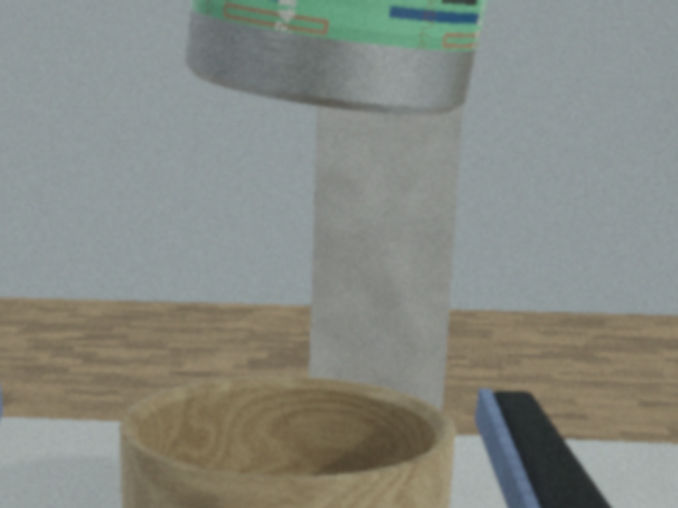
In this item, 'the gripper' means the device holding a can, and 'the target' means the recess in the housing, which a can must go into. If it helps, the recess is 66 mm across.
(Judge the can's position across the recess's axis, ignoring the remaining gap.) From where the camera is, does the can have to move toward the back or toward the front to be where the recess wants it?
front
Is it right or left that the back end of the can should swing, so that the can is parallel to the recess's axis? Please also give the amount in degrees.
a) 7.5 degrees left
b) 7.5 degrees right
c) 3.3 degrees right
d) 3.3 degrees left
a
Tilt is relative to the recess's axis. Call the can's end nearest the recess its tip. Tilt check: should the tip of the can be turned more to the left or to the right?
right
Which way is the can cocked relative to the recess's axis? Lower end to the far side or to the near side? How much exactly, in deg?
4.7 degrees to the far side
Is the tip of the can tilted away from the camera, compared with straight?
Yes
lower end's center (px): x=323, y=88
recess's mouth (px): x=286, y=420
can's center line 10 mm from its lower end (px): x=330, y=41
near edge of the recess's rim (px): x=282, y=472
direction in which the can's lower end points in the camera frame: [-0.12, 0.90, 0.43]
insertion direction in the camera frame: [0.00, 0.94, 0.34]
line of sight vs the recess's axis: 72.0 degrees
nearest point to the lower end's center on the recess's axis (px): x=293, y=93
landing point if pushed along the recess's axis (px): x=314, y=390
